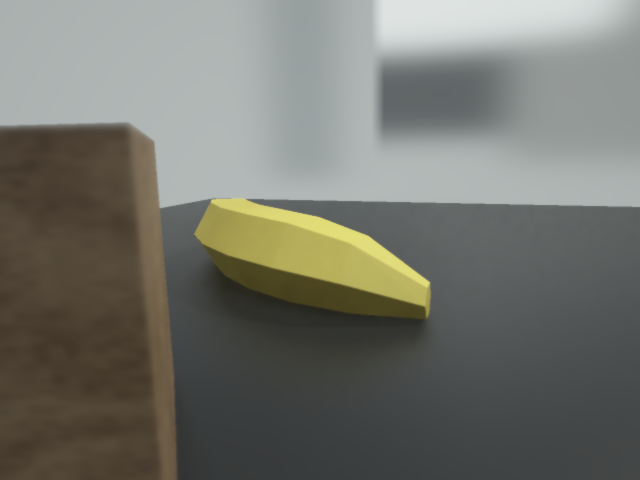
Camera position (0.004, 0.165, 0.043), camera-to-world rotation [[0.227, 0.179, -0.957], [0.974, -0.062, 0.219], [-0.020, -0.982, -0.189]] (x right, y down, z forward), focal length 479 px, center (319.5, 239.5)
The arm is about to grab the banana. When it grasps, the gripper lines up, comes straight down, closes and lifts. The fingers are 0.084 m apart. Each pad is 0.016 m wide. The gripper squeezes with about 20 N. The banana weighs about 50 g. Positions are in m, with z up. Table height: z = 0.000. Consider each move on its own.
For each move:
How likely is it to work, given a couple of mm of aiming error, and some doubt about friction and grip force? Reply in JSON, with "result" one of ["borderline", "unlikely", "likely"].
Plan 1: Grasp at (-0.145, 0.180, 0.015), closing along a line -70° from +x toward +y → {"result": "borderline"}
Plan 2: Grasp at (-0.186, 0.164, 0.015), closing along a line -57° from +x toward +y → {"result": "unlikely"}
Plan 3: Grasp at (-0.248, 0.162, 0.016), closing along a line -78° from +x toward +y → {"result": "unlikely"}
